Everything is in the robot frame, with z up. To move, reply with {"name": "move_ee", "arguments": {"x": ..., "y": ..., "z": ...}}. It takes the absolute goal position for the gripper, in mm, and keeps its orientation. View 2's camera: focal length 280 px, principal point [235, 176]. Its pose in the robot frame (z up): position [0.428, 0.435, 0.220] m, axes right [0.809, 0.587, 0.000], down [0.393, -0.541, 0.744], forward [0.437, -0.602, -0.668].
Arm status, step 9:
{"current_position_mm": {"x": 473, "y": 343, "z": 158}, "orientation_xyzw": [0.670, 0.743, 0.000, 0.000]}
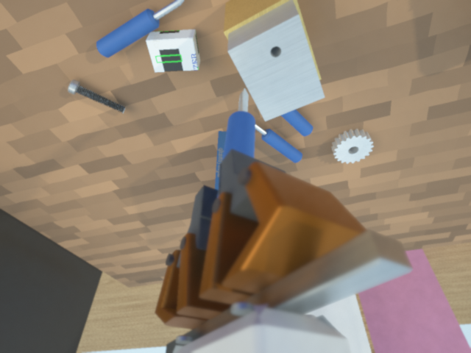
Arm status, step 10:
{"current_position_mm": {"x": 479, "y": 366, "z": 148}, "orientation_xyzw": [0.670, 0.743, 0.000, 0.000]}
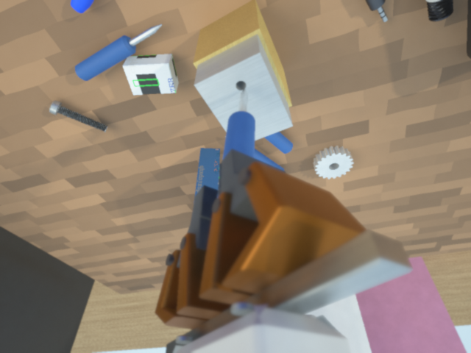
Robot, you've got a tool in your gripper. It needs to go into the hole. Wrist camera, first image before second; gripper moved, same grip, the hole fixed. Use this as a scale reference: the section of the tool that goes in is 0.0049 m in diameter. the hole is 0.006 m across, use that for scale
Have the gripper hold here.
{"name": "move_ee", "arguments": {"x": 479, "y": 366, "z": 148}}
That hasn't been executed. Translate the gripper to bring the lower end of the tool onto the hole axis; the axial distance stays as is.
{"name": "move_ee", "arguments": {"x": 477, "y": 366, "z": 148}}
